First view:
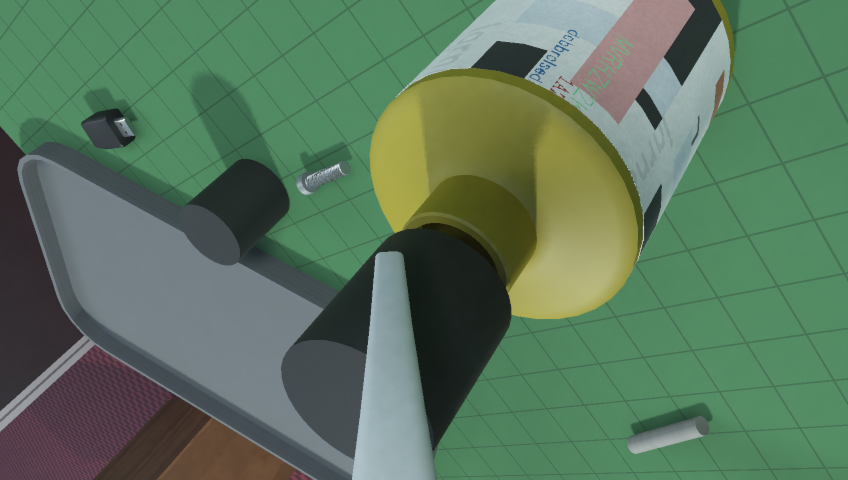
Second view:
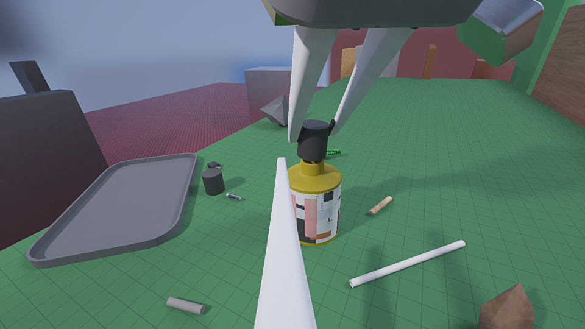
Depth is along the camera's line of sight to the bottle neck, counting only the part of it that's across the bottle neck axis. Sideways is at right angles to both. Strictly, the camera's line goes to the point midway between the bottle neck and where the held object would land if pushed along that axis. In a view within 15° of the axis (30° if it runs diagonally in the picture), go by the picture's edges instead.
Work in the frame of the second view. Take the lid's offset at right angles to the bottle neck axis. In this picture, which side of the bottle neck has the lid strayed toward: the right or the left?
It has strayed toward the left.
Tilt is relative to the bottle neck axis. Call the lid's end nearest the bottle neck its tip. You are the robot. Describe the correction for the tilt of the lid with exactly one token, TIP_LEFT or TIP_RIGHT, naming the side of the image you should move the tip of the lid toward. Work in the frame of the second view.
TIP_RIGHT
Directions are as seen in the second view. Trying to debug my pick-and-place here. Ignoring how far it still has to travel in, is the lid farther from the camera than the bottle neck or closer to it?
Closer
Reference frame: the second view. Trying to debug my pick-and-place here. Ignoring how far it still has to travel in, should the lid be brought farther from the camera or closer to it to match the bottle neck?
Farther
